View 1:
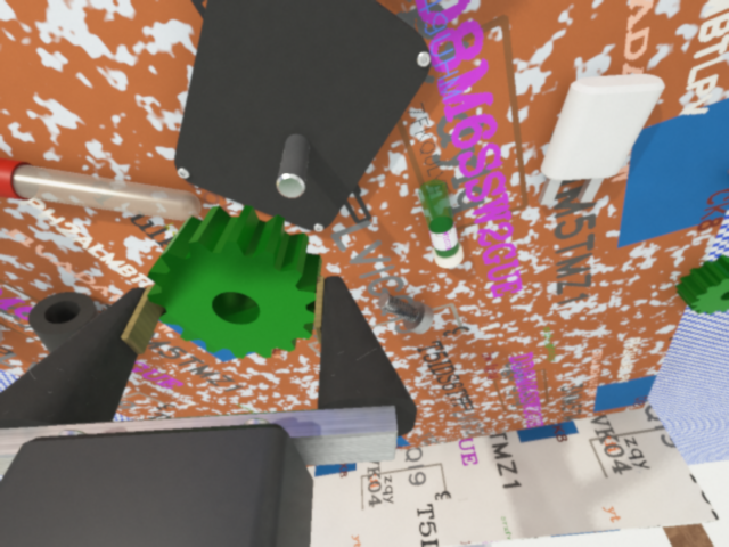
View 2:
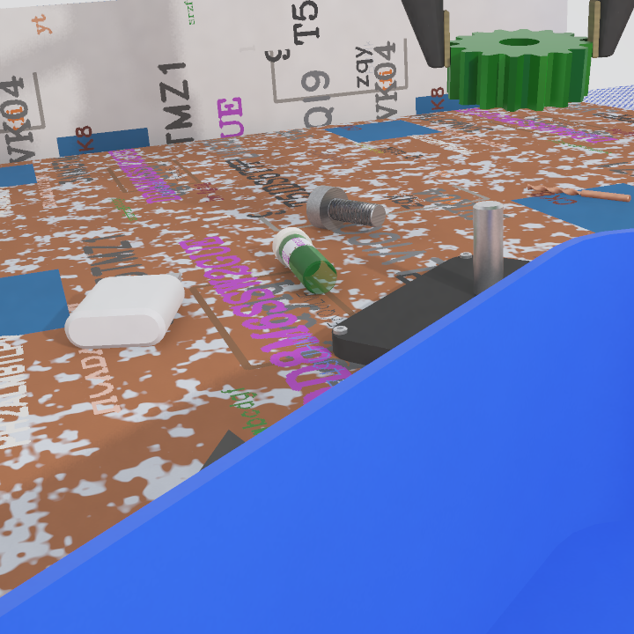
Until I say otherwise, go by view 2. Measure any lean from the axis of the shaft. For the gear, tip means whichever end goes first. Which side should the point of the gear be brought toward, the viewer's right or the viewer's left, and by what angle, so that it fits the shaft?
The viewer's right, 2.7°
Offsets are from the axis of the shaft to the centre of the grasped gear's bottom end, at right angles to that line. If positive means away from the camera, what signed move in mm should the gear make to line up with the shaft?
-7.5 mm
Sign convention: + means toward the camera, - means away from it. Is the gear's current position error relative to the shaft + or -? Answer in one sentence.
The error is -.
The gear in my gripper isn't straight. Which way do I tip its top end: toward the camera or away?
Away from the camera.
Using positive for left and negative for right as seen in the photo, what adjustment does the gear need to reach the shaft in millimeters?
+9.8 mm
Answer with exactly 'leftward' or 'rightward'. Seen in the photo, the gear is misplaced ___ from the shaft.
rightward
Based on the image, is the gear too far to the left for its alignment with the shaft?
No
